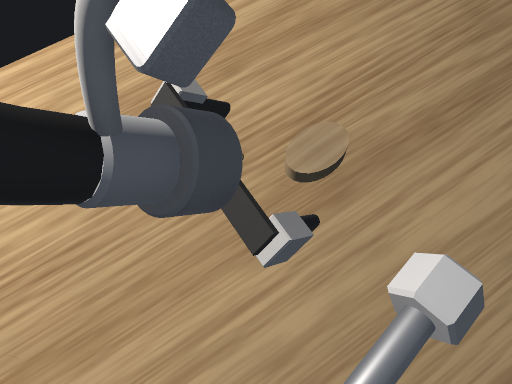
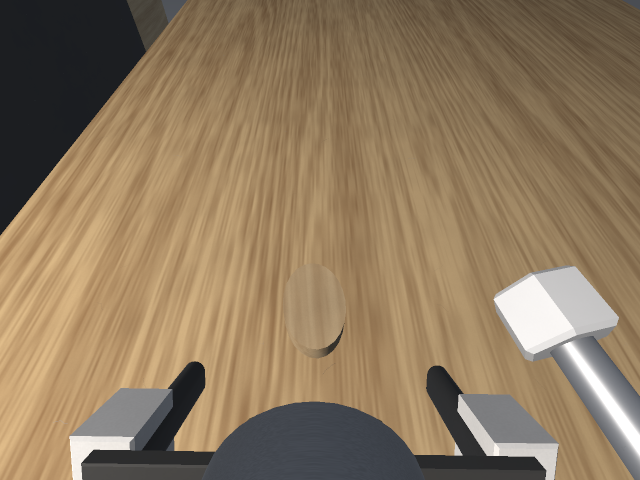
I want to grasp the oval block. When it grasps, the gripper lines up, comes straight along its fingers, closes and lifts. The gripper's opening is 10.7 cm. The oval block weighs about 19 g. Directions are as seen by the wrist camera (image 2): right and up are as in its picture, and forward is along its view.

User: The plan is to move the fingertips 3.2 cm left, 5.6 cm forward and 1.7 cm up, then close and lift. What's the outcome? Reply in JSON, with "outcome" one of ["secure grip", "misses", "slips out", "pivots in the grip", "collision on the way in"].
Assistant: {"outcome": "secure grip"}

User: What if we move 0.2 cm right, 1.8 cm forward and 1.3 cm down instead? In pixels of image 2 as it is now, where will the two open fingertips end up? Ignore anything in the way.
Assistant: (221, 386) and (419, 389)

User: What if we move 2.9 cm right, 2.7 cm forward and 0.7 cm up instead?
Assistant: (274, 344) and (462, 348)

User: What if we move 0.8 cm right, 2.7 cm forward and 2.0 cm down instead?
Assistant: (236, 391) and (424, 394)

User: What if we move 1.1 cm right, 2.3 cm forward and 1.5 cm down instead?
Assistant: (240, 385) and (432, 388)

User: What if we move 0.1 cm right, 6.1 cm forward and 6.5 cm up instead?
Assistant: (240, 242) and (398, 245)
